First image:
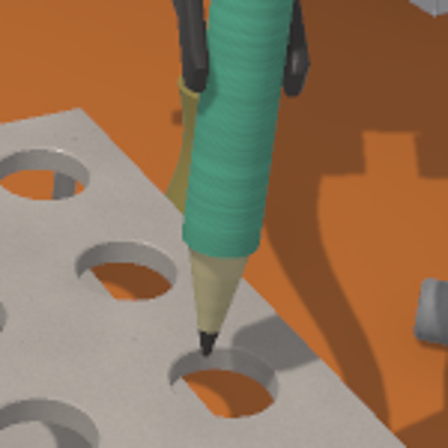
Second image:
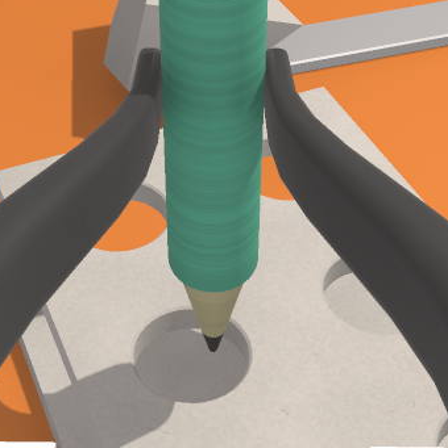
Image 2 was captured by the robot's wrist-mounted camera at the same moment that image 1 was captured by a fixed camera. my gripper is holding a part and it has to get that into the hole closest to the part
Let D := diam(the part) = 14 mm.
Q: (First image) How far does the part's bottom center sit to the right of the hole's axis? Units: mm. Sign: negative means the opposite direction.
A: -4.0
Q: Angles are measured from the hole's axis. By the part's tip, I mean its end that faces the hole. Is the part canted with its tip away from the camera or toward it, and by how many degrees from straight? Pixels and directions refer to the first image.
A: Tip toward the camera, 5°
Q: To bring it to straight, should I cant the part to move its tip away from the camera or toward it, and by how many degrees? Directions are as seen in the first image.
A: Tip away from the camera, 5°
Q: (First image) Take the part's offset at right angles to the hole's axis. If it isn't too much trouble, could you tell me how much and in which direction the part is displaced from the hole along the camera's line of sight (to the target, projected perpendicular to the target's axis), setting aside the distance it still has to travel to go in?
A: 1.4 mm away from the camera
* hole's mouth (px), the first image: (224, 379)
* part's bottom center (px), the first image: (205, 355)
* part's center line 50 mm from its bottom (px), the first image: (238, 104)
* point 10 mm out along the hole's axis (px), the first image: (231, 334)
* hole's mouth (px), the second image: (191, 352)
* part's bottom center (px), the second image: (213, 348)
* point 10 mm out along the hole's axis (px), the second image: (191, 311)
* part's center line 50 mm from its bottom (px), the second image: (213, 134)
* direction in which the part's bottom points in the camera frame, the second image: [0.02, 0.81, 0.59]
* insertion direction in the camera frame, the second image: [0.00, 0.86, 0.51]
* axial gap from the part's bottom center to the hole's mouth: 3.7 mm
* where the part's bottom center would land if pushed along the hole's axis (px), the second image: (212, 363)
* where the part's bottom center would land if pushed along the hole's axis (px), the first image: (203, 371)
